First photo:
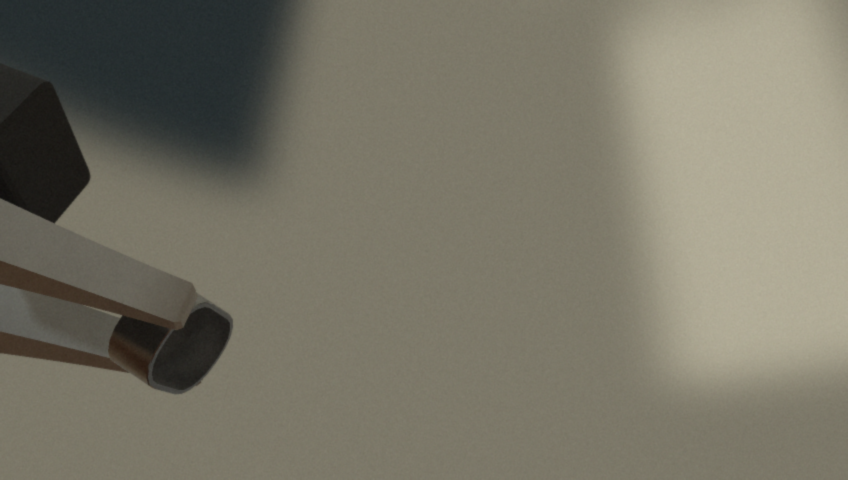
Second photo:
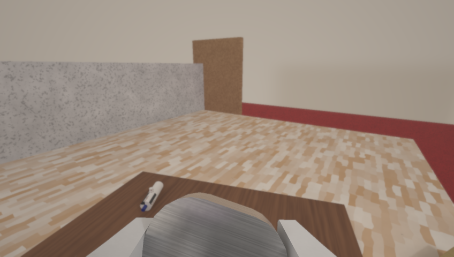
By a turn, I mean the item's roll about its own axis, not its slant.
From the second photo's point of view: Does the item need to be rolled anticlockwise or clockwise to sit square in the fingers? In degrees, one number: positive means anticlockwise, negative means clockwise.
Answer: +16.7
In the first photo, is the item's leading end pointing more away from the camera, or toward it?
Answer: toward
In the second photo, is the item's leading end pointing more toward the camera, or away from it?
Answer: away
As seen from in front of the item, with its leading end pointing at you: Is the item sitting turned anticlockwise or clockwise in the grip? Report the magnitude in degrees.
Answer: anticlockwise, 16.7 degrees
